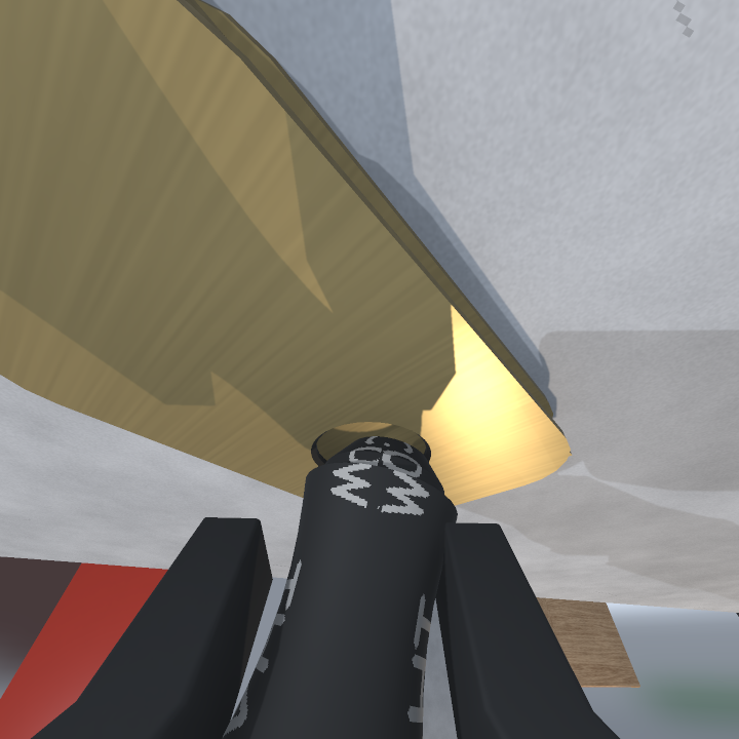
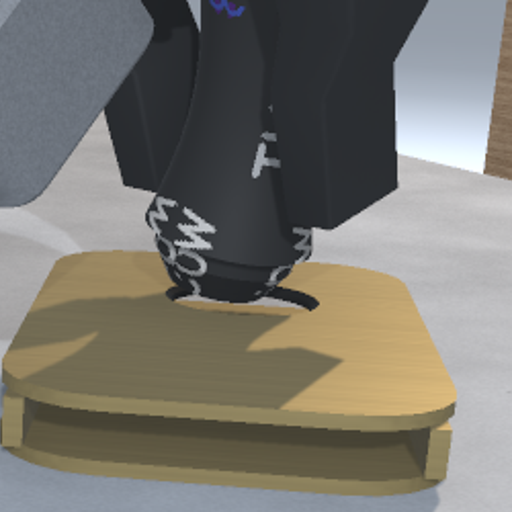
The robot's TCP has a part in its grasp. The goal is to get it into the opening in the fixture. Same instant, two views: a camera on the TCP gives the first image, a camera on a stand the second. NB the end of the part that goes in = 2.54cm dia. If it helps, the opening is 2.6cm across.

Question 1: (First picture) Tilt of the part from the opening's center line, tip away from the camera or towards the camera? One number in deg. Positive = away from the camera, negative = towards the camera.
0
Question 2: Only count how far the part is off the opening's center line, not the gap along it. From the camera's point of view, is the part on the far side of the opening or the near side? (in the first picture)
The near side
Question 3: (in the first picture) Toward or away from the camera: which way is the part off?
Toward the camera
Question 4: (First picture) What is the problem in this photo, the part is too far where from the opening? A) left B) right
B
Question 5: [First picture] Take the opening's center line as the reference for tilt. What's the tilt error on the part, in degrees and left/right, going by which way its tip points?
12° right
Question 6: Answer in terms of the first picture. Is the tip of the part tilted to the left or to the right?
The tip is tilted to the right.
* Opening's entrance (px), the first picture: [371, 456]
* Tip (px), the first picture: [387, 459]
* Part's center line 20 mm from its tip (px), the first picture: [366, 560]
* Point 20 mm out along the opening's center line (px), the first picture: [368, 552]
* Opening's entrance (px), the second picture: [241, 297]
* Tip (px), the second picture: [216, 283]
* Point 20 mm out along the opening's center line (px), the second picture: [251, 187]
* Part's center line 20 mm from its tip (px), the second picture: [242, 178]
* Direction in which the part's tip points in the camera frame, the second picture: [-0.18, 0.86, 0.47]
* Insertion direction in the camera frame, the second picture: [-0.04, 0.94, 0.34]
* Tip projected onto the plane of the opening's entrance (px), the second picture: [215, 295]
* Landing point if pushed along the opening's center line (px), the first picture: [387, 450]
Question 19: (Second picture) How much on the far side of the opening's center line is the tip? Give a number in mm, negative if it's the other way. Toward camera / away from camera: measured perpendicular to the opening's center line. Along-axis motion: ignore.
0
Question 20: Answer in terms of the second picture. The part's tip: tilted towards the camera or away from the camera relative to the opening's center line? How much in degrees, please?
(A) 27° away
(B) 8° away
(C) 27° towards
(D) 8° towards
B
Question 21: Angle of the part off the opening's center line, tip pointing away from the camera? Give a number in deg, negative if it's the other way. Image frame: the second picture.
8
